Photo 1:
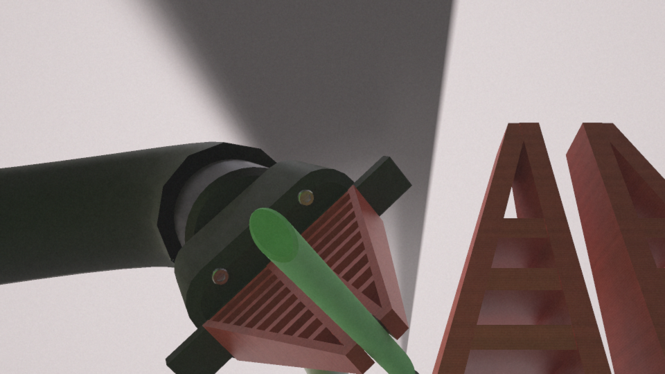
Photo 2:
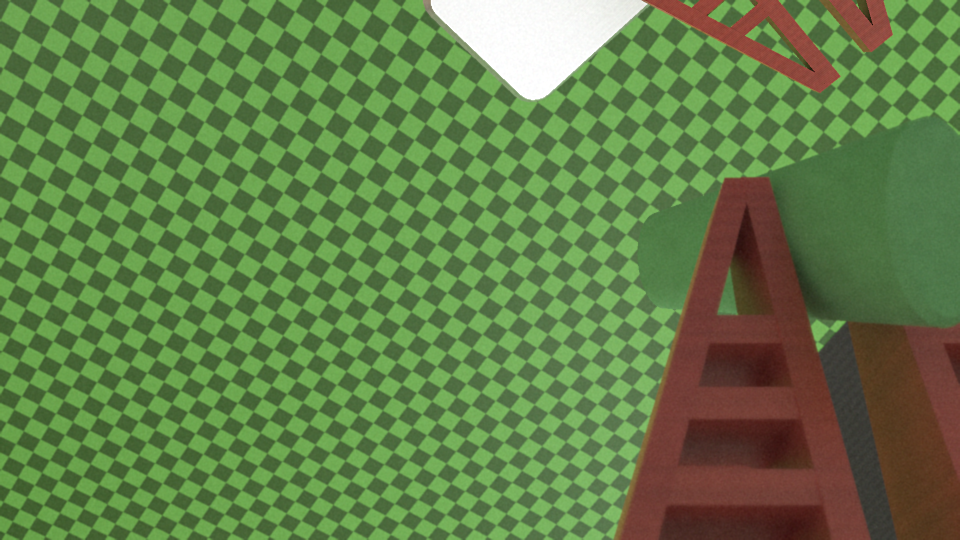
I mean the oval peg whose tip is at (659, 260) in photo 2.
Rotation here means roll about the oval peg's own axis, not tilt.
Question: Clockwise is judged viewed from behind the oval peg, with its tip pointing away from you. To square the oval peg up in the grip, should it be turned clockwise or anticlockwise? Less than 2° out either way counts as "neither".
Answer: Clockwise
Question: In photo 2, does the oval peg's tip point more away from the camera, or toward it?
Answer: Away
